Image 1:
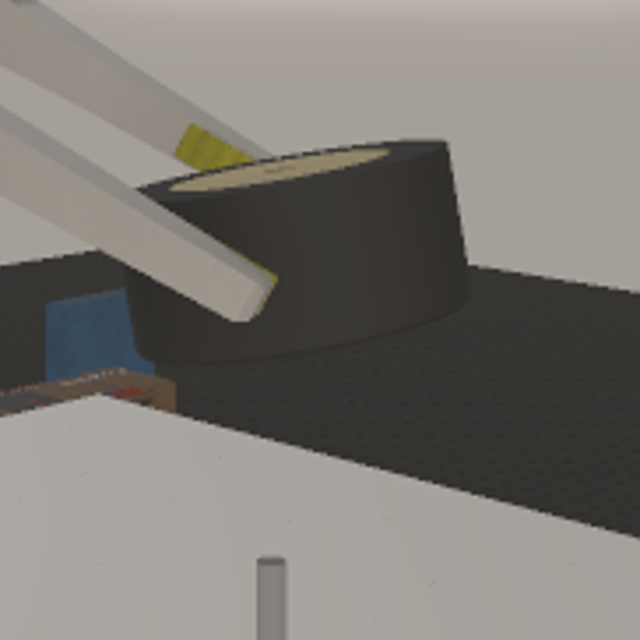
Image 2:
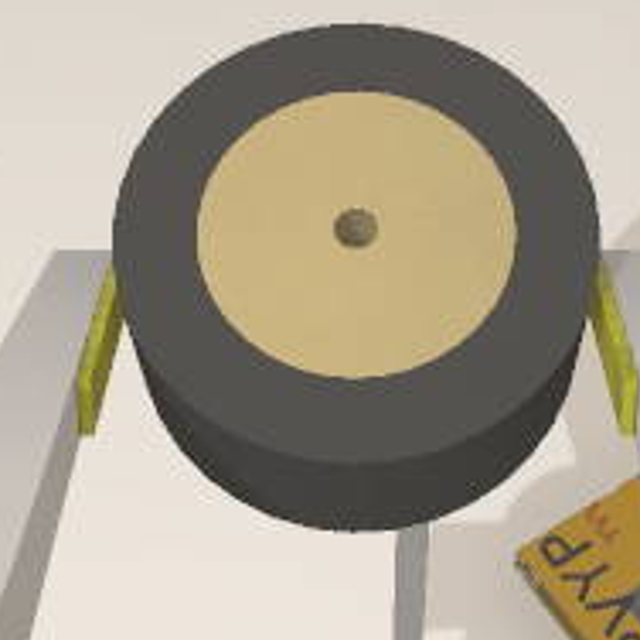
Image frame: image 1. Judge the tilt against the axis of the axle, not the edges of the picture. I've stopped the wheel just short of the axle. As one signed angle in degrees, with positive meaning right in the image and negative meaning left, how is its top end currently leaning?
-10°
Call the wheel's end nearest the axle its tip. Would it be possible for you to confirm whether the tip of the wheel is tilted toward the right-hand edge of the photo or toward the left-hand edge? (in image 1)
It is tilted toward the right-hand edge.
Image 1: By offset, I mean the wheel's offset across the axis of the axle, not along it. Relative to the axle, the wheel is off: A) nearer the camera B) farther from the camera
B
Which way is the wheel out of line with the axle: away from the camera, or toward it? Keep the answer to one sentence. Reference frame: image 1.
It is out of line away from the camera.
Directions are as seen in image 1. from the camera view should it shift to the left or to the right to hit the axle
to the left
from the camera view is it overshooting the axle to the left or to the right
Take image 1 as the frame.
to the right
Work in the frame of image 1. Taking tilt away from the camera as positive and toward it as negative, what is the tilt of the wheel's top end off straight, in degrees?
+3°
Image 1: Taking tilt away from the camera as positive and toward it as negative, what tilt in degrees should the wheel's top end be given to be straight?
-3°
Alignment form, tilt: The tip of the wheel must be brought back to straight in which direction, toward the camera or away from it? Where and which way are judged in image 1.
The tip must be brought back 3° away from the camera.
